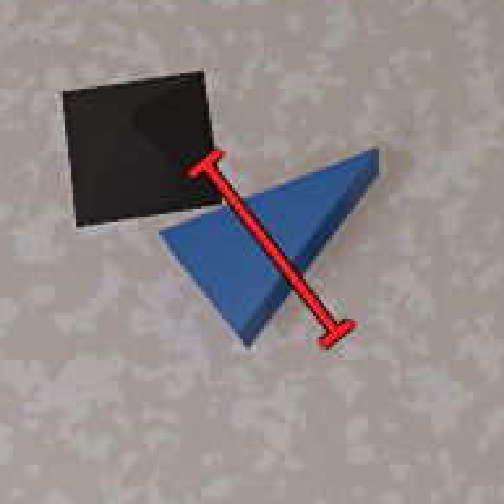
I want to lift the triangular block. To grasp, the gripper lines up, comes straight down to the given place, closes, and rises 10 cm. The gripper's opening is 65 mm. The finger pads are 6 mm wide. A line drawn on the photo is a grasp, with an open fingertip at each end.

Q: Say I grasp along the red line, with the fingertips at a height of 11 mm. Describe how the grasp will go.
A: It's held firmly, and lifts cleanly.
